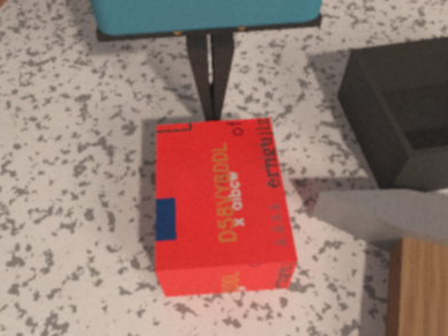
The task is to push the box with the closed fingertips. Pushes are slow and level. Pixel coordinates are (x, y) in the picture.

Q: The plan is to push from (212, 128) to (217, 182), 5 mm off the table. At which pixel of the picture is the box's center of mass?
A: (219, 203)

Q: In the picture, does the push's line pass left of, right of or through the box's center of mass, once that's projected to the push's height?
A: Through it

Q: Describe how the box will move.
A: It slides along with almost no turn.
